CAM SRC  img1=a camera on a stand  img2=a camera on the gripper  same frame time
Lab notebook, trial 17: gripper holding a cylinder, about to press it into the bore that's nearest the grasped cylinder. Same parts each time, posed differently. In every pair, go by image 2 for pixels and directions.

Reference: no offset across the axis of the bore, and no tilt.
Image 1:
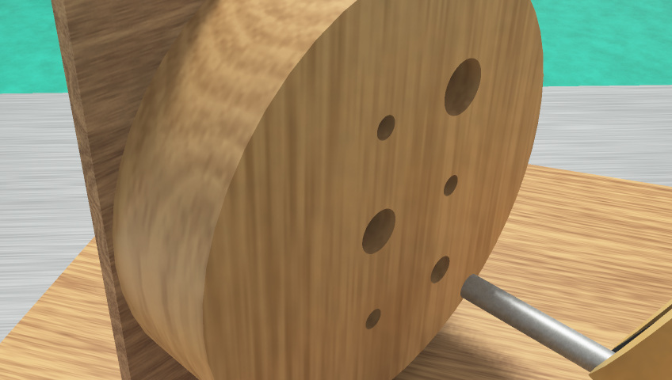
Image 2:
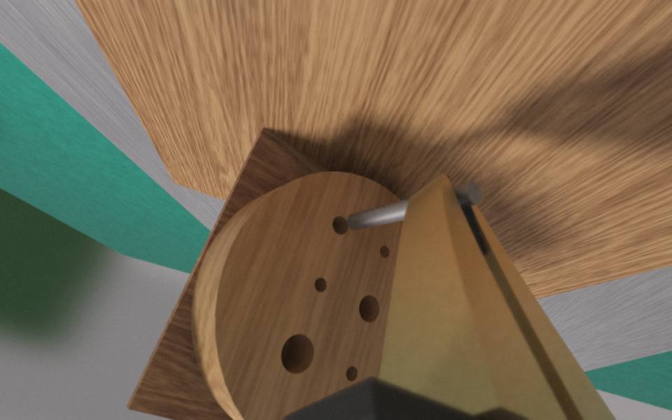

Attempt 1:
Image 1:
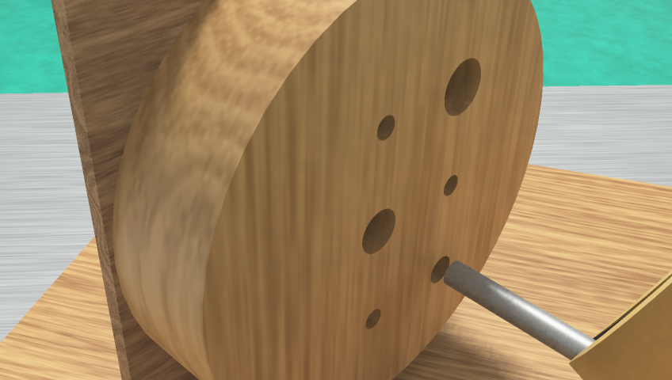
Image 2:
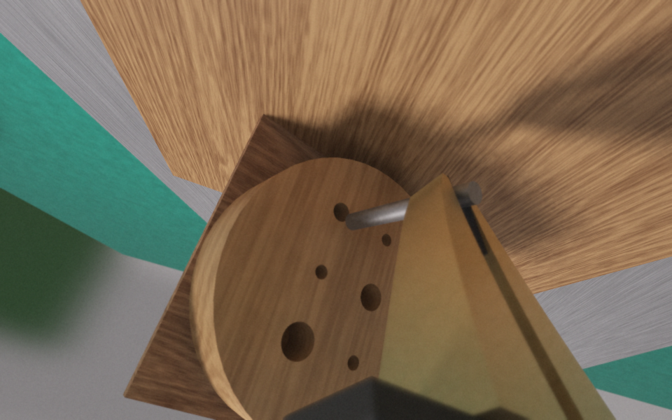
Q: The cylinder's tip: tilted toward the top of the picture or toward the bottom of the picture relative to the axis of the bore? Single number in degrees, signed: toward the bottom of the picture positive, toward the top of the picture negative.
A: 0
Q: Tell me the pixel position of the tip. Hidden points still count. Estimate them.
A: (352, 221)
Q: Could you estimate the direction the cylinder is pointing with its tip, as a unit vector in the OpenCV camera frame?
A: [-0.59, 0.17, 0.79]

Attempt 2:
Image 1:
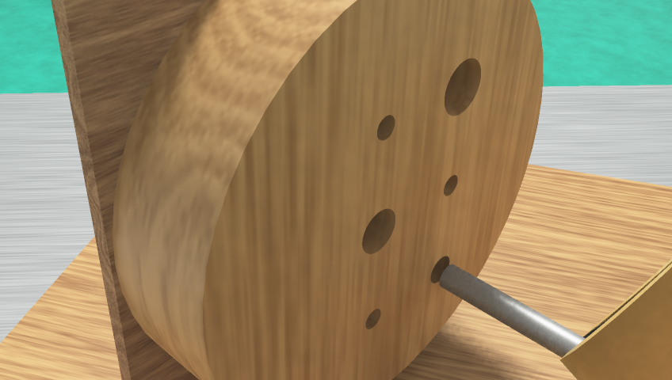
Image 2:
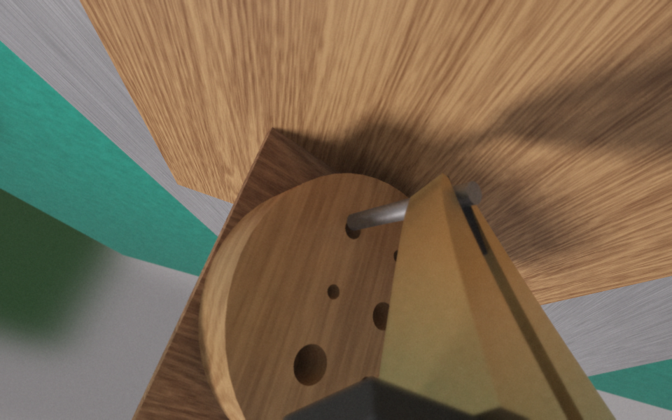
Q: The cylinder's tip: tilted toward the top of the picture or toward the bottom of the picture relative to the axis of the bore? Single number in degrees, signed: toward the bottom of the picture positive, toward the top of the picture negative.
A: 0
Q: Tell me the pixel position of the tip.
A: (353, 222)
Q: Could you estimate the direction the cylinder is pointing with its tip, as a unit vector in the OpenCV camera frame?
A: [-0.58, 0.17, 0.80]

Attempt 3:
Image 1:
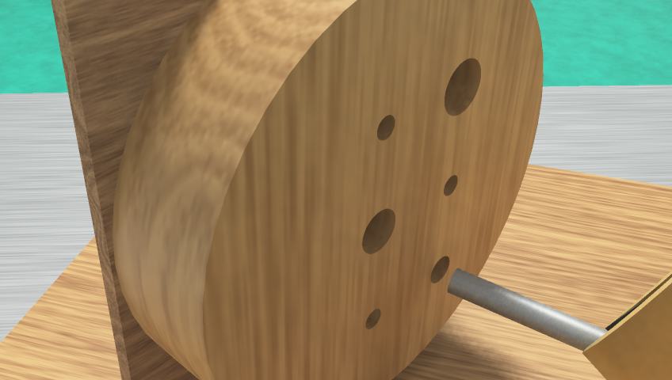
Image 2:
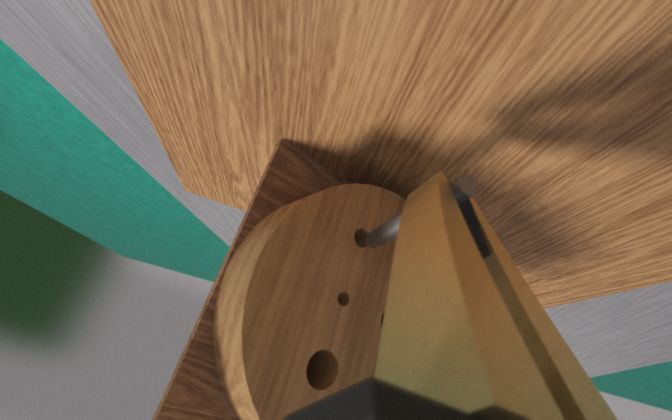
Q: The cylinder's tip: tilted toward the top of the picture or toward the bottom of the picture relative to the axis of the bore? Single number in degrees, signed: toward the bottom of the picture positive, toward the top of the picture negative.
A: 11
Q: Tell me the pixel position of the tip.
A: (373, 240)
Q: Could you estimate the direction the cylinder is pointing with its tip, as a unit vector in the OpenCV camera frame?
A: [-0.40, 0.35, 0.85]

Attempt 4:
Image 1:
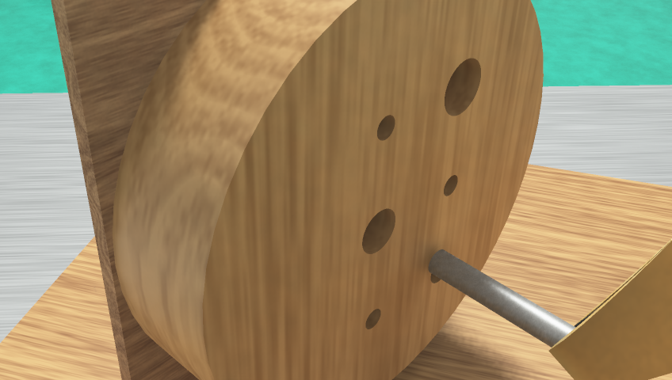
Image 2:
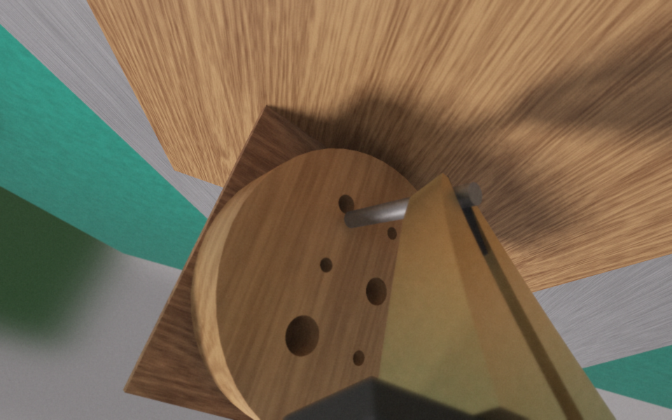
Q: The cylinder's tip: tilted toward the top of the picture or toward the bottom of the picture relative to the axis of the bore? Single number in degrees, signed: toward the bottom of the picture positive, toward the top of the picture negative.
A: -2
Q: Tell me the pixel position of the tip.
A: (350, 219)
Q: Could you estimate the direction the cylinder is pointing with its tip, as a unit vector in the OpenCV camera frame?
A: [-0.60, 0.15, 0.78]

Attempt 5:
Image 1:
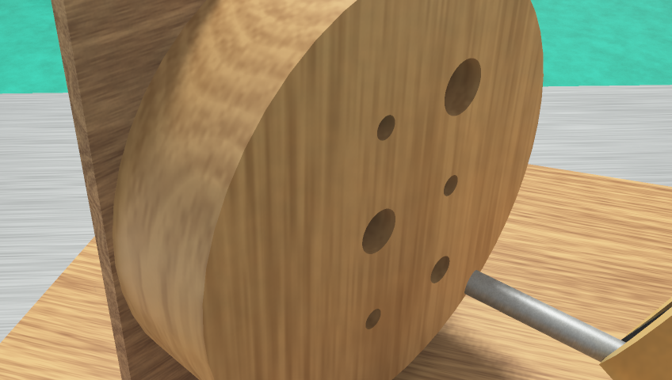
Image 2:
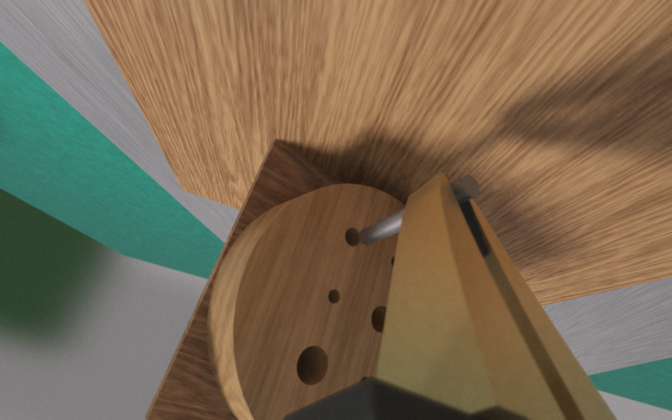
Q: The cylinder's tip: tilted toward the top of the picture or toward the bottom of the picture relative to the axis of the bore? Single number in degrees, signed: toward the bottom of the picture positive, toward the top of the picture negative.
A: 9
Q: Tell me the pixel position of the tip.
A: (366, 237)
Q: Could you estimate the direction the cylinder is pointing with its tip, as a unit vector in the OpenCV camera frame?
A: [-0.46, 0.32, 0.83]
